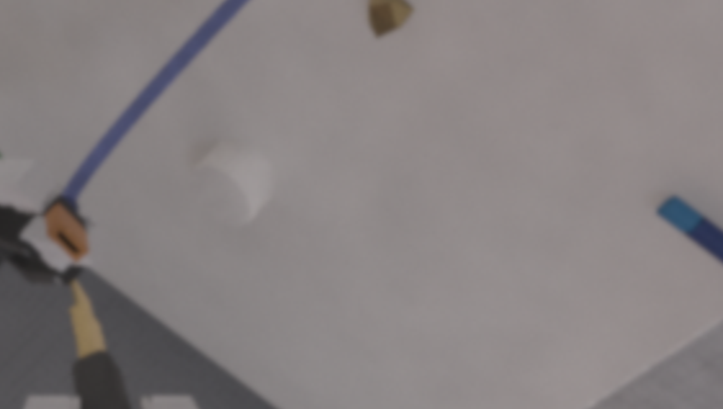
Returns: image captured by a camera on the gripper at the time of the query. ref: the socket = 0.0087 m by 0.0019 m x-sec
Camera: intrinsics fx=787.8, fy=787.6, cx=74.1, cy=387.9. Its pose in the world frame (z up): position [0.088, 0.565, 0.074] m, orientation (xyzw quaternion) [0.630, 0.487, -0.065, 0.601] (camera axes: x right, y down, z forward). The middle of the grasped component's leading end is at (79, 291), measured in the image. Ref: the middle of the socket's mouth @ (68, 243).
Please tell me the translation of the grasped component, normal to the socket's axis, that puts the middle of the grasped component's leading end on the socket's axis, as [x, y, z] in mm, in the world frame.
[-8.3, 1.3, -1.8]

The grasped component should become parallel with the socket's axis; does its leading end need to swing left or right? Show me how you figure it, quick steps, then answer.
Leading end at (79, 291)
30 mm back along its center line: (95, 367)
If it were straight, that would be at (86, 351)
The difference has a component of 8.1 px right
At about 4.33 px/mm, that's 8.1 / 4.33 = 1.9 mm
Its tail end leans asin(1.9 / 30) = 4° that way, so its leading end points left
Answer: Right

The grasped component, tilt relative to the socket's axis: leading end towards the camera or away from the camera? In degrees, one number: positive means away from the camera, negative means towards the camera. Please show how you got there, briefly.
Leading end at (79, 291)
30 mm back along its center line: (95, 367)
If it were straight, that would be at (86, 351)
The difference has a component of 17.7 px away from the camera
At about 3.65 px/mm, that's 17.7 / 3.65 = 4.8 mm
Its tail end leans asin(4.8 / 30) = 9° that way, so its leading end points towards the camera
Answer: -9

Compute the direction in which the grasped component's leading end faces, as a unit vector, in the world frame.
[-0.17, -0.79, -0.58]

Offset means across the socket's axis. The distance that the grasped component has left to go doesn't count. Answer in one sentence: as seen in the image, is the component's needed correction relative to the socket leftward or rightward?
Its needed correction is leftward.

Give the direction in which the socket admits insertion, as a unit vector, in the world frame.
[0.00, -0.81, -0.58]

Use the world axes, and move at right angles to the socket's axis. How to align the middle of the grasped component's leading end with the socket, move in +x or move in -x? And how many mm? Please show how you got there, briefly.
Move right ≈ -1.6 mm, along [0.43, 0.52, -0.73]
Move away from the camera ≈ -8.5 mm, along [0.90, -0.25, 0.35]
x: -1.6 × 0.43 + -8.5 × 0.9 = -8.3 mm
Answer: 8.3 mm -x

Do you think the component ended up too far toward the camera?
No

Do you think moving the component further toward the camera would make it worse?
No
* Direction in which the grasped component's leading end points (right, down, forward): [-0.12, -0.68, 0.72]
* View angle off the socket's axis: 24 degrees
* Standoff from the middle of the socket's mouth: 11.9 mm
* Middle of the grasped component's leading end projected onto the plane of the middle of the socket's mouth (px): (77, 271)
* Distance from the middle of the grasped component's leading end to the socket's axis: 8.6 mm
